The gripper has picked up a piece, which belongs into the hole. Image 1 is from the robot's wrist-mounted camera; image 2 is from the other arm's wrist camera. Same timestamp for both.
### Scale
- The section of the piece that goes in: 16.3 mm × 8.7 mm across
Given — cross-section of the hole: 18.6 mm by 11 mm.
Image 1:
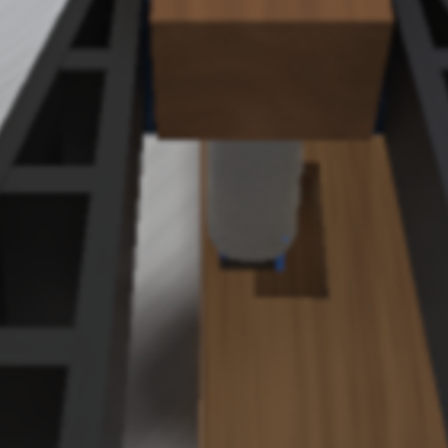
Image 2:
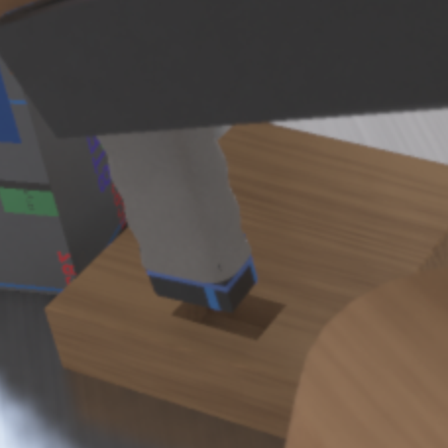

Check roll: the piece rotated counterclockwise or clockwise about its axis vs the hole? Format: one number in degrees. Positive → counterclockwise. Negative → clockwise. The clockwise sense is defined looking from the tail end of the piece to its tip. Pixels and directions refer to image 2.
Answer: 0

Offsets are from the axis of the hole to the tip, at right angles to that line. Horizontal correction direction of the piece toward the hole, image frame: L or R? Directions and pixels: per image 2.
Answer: R

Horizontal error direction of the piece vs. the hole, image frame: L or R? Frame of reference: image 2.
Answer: L

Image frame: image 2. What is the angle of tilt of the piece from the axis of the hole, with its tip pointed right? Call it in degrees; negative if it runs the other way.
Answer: 5

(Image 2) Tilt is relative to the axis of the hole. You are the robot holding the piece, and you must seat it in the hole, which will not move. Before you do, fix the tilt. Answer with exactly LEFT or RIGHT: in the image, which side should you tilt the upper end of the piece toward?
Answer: RIGHT

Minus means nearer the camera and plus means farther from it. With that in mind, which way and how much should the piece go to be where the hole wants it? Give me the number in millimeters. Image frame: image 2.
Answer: +6.4 mm

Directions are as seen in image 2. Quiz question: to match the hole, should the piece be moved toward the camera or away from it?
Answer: Away from it
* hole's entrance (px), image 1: [288, 226]
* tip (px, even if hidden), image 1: [248, 210]
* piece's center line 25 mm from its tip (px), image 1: [253, 122]
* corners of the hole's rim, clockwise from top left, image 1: [250, 160], [319, 161], [329, 298], [254, 297]
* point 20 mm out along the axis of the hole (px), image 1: [303, 173]
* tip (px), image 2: [207, 289]
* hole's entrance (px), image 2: [228, 309]
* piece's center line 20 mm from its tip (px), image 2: [177, 197]
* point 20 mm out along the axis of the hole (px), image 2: [212, 221]
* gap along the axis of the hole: 10.4 mm
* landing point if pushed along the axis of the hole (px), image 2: [216, 334]
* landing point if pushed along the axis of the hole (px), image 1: [243, 236]
